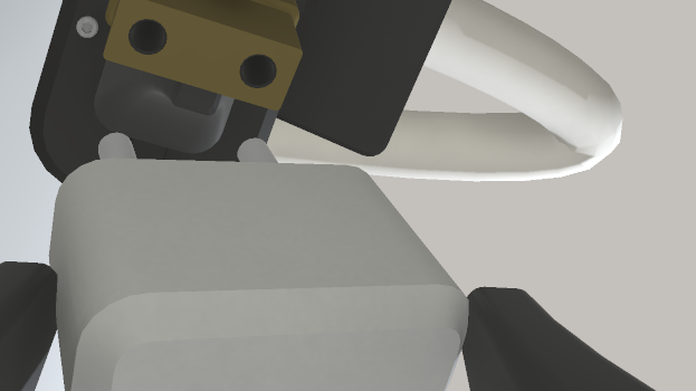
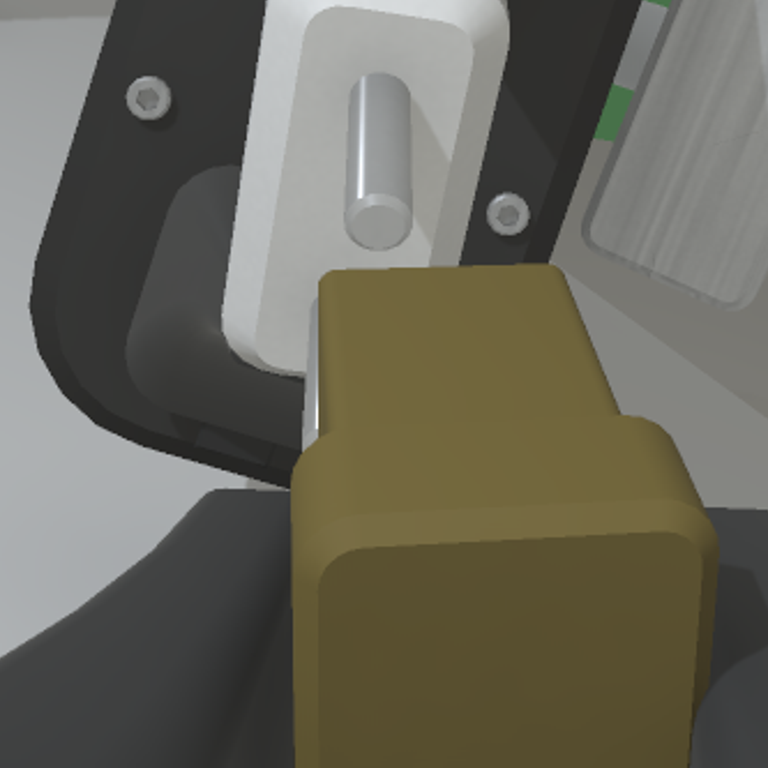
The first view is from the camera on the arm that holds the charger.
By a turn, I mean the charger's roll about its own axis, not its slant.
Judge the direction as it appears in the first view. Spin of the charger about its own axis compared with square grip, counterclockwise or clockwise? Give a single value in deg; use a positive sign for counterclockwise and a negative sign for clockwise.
-10.1
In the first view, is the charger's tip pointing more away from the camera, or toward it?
away
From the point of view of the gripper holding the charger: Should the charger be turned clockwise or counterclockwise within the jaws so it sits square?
counterclockwise
